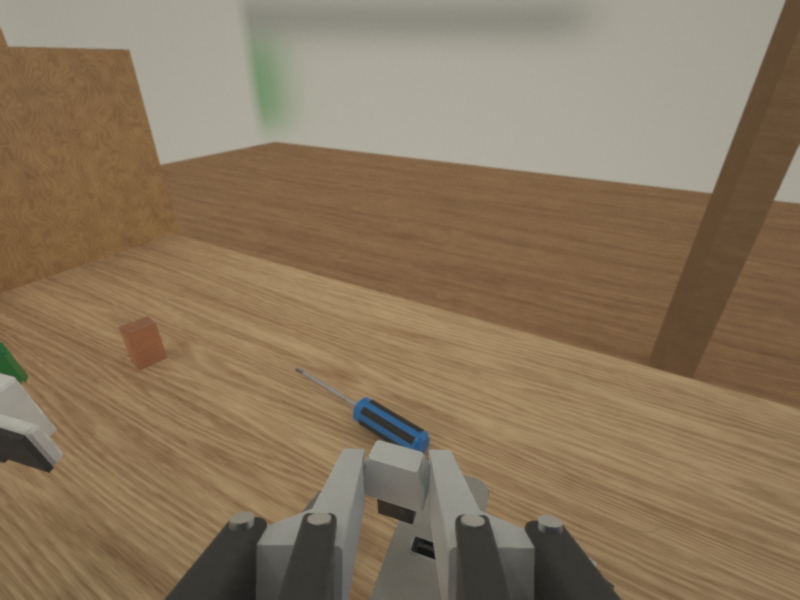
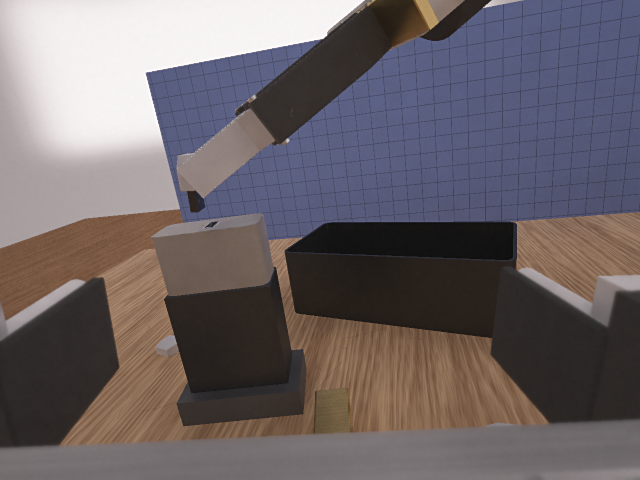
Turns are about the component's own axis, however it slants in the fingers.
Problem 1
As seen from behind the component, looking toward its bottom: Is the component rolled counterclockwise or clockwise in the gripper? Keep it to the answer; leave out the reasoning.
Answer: Clockwise
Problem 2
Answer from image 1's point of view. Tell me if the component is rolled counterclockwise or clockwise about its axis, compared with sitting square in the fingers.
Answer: Clockwise
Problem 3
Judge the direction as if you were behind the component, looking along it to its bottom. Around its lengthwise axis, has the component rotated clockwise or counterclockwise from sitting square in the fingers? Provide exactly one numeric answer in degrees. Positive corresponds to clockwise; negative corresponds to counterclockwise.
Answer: 18.3
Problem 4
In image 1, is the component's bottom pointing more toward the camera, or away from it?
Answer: Away
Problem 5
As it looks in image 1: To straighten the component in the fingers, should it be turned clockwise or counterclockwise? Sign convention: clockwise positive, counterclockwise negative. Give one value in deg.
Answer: -18.3
